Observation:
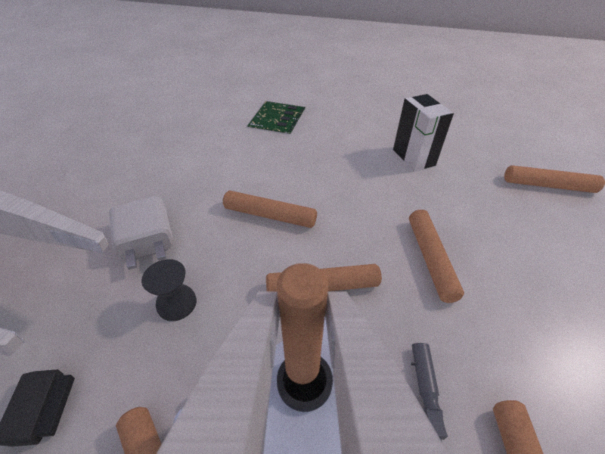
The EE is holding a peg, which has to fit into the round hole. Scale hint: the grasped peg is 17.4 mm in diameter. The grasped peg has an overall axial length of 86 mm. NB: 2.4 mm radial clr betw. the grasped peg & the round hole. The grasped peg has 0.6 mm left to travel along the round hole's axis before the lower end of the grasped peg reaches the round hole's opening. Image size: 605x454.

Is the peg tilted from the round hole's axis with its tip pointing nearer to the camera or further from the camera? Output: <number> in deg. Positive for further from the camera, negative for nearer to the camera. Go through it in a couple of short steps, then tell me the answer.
If it were straight, the peg would be seen about 22° from end-on
It's seen about 18° from end-on
Its rear end leans 22 - 18 = 4° nearer to the camera, so its tip points further from the camera
=> 4
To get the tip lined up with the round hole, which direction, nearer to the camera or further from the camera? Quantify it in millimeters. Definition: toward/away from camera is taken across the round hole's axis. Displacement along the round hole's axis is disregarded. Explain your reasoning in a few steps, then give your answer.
Tip at (302, 367), round hole at (304, 378)
Gap along the axis ≈ 0.6 mm
Pushed straight in, it lands at (302, 367)
Its miss has a component of 10.5 px further from the camera
Scale that way ≈ 1.96 px/mm
Offset = 10.5 / 1.96 = 5.4 mm
=> 5.4 mm nearer
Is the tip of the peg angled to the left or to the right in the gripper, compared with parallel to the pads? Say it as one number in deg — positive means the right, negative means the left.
0
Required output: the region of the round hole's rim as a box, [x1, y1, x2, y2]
[282, 357, 326, 401]
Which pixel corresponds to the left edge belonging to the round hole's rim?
(282, 377)
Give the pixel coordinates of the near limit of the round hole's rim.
(304, 401)
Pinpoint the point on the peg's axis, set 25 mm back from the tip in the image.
(302, 349)
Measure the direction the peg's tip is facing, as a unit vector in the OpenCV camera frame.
[0.00, 0.64, 0.77]
